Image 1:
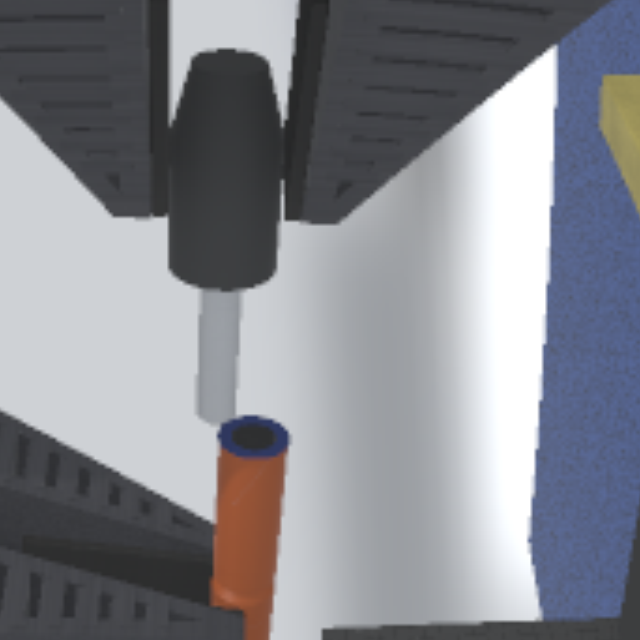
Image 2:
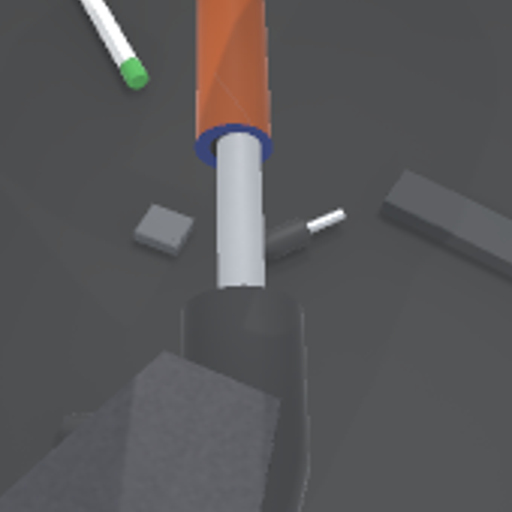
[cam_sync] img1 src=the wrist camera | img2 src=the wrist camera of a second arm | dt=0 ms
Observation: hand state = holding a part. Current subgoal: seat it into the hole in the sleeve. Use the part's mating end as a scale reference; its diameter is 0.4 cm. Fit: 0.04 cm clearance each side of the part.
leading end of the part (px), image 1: (215, 417)
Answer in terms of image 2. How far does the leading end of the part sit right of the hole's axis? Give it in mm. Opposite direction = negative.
0.4
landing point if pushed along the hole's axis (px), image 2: (237, 122)
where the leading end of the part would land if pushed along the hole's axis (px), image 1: (214, 434)
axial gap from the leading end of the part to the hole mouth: 2.2 mm
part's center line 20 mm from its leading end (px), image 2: (242, 336)
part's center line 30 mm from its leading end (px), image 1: (226, 149)
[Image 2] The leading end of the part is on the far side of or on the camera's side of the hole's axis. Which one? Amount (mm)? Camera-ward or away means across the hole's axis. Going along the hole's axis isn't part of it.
camera's side, 4.0 mm
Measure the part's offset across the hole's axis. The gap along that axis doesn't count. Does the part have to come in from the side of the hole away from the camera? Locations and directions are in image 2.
No
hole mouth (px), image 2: (233, 147)
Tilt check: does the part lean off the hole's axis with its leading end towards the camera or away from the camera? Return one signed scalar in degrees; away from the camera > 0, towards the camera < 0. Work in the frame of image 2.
0
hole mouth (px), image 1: (253, 437)
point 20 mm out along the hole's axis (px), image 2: (237, 333)
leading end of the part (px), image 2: (238, 140)
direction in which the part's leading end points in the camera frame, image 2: [0.00, -0.92, 0.39]
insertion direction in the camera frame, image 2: [0.00, -0.92, 0.39]
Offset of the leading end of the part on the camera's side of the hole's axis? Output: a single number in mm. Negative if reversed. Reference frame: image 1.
-0.1
